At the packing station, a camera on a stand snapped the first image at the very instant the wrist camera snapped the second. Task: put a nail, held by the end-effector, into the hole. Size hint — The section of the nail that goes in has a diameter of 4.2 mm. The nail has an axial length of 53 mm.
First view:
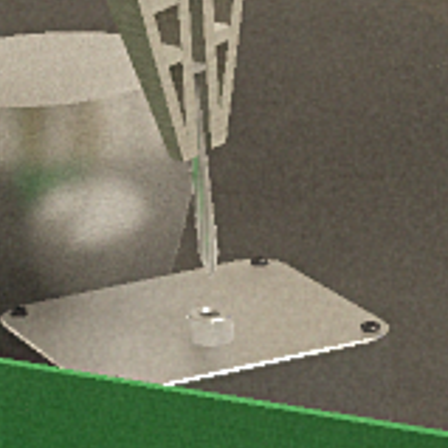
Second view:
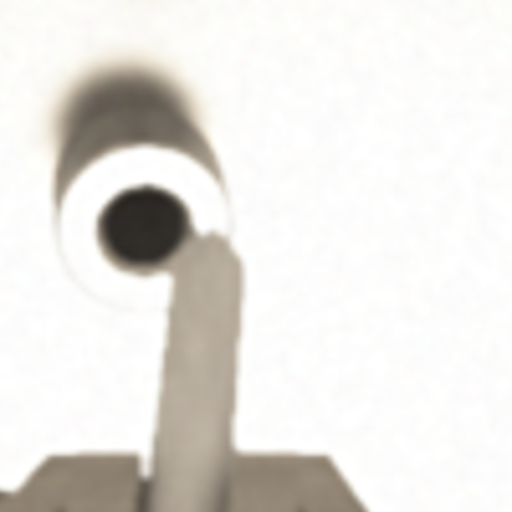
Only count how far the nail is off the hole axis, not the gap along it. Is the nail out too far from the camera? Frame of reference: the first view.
Yes
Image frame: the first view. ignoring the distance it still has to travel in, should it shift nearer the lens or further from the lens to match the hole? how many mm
nearer the lens, 4 mm
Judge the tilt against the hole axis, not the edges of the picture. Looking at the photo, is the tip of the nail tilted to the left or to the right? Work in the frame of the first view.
To the right.
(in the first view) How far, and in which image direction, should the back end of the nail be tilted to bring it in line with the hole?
4° to the right
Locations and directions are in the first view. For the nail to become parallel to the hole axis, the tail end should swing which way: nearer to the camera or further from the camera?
further
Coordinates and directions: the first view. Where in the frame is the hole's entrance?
(210, 312)
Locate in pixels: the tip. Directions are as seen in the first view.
(211, 278)
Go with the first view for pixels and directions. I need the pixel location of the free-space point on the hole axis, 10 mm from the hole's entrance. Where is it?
(208, 271)
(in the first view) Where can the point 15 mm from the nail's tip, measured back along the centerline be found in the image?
(204, 218)
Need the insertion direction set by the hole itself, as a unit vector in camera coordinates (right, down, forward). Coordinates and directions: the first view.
[0.10, 0.94, 0.34]
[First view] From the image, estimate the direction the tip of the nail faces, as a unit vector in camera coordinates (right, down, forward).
[0.18, 0.90, 0.40]
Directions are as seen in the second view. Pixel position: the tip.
(213, 230)
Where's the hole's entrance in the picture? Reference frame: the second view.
(144, 230)
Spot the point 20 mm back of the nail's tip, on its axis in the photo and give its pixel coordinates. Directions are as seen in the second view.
(199, 378)
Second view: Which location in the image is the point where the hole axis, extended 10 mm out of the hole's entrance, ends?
(154, 297)
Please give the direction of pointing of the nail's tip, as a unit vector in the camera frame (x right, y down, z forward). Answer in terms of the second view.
[0.00, -0.34, 0.94]
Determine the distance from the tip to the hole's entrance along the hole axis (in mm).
7 mm
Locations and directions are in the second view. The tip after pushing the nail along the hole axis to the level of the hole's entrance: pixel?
(204, 186)
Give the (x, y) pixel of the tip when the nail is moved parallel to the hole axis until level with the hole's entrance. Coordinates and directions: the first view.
(213, 306)
